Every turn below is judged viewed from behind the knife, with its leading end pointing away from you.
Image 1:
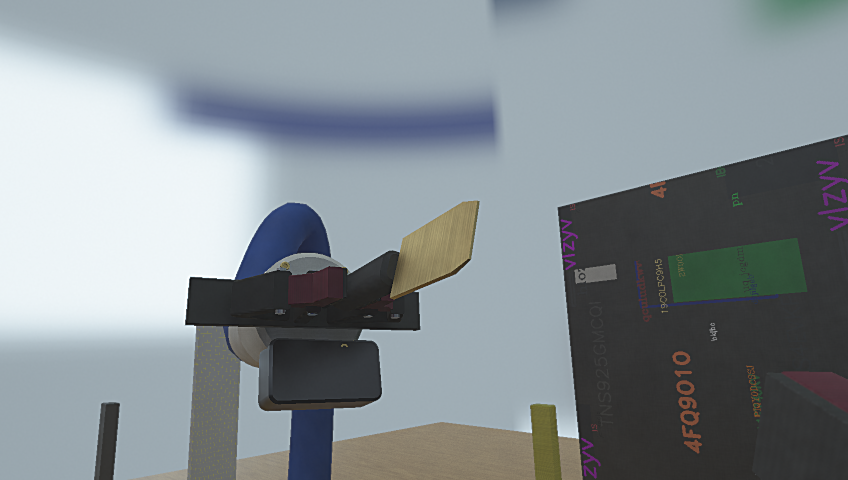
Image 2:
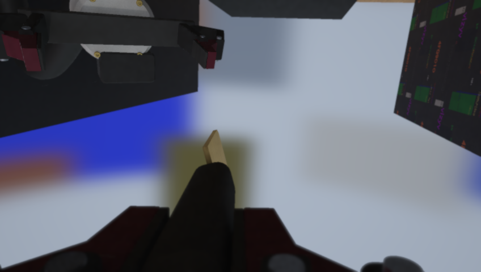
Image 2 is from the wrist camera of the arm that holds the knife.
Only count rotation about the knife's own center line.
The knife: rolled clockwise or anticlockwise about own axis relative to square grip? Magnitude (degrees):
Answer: Anticlockwise, 15°
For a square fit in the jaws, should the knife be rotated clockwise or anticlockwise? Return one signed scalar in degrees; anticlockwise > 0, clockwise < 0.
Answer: -15
